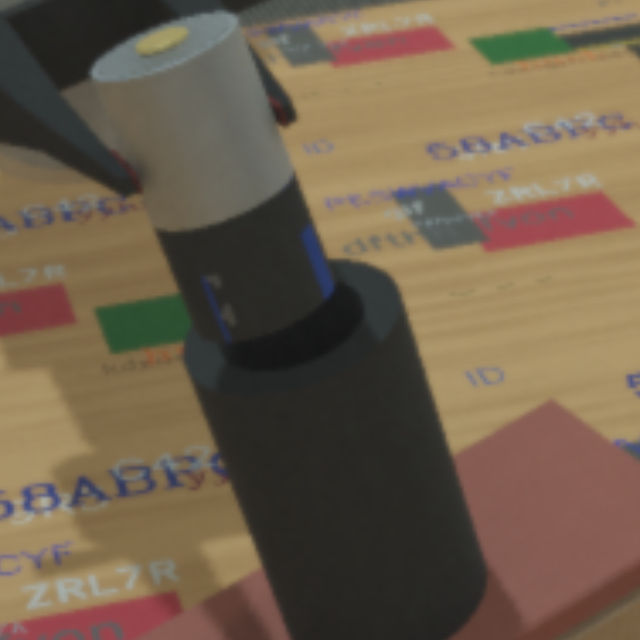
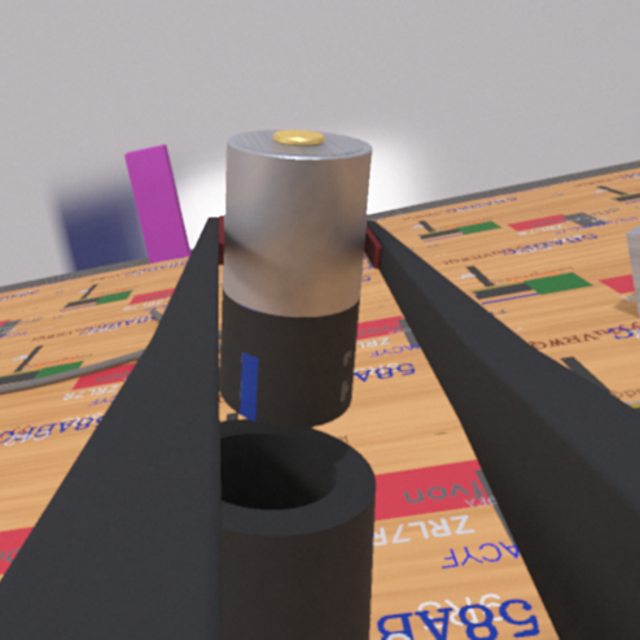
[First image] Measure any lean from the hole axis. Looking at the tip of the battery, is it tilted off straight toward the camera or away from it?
Toward
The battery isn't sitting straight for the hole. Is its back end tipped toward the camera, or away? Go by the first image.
Away
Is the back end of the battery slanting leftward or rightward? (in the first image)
It slants leftward.
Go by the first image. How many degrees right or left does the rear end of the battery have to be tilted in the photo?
1.8° right.
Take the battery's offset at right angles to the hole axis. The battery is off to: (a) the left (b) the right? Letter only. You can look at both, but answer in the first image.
a
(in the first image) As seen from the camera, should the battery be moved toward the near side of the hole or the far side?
far
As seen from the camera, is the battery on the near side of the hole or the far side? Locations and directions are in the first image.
near
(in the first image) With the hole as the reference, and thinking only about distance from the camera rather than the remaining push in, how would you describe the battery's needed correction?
Further from the camera
